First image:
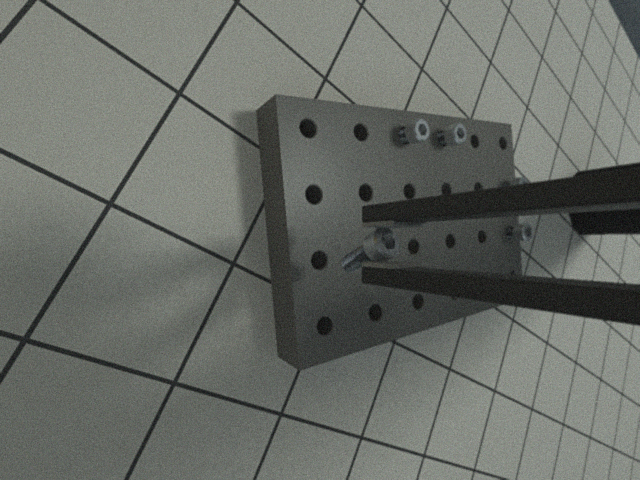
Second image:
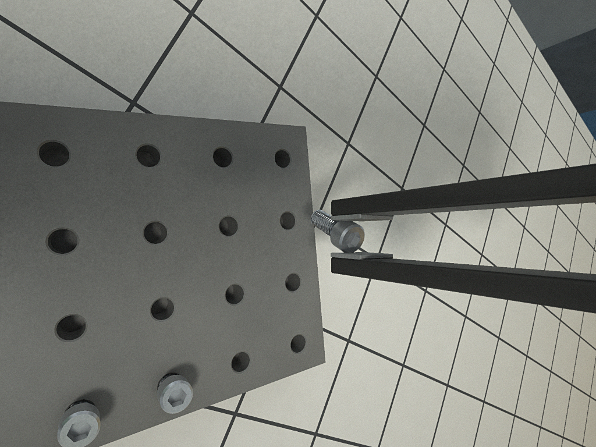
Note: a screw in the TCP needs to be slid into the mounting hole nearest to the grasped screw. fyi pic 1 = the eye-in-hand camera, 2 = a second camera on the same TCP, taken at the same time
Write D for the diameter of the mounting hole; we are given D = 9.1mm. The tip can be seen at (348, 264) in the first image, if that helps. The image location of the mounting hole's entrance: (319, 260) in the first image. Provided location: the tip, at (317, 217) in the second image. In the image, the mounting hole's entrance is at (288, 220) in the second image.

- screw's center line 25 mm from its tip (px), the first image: (385, 242)
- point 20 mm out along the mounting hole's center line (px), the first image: (343, 262)
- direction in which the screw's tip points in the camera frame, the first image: [-0.51, 0.39, 0.77]
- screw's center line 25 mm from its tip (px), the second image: (350, 238)
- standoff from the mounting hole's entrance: 24.8 mm
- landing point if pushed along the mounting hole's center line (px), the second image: (289, 219)
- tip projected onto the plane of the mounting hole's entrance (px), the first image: (318, 261)

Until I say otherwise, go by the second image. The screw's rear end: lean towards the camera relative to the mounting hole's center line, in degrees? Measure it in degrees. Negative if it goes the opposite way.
3

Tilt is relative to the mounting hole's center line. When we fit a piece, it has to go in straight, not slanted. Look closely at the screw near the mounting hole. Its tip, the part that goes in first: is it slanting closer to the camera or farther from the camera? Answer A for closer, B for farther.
B

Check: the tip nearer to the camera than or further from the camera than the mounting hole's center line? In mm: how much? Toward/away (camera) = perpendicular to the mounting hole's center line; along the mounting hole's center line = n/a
further, 0.8 mm

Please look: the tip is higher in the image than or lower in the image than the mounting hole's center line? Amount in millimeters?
higher, 0.6 mm

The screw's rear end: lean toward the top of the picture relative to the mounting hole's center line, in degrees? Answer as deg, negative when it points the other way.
-21

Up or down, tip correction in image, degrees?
Down 21°
